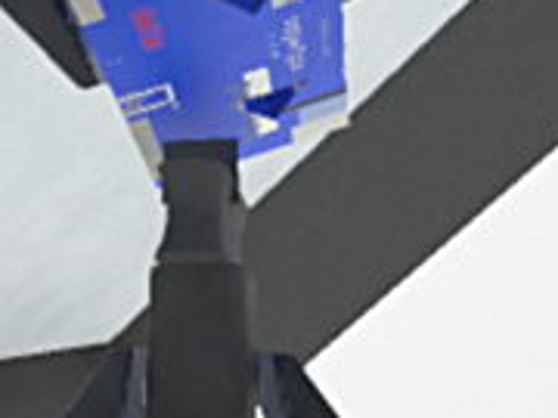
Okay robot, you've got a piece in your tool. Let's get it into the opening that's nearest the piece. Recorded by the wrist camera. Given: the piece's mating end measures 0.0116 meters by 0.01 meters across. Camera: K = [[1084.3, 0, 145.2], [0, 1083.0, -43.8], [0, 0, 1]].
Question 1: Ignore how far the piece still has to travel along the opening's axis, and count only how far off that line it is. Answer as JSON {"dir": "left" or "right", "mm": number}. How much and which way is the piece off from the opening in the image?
{"dir": "left", "mm": 11.7}

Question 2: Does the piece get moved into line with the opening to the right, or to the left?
right

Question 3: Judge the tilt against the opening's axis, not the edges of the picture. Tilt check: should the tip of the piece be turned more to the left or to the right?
left
